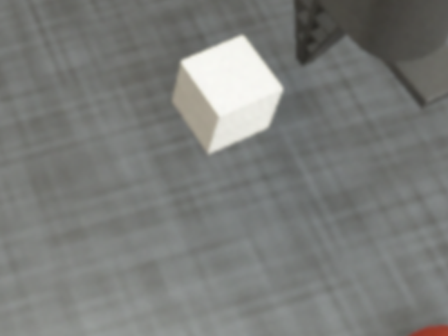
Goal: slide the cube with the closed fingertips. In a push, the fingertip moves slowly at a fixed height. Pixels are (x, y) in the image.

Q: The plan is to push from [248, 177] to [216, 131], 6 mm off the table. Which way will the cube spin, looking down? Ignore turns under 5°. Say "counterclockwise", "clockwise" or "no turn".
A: clockwise
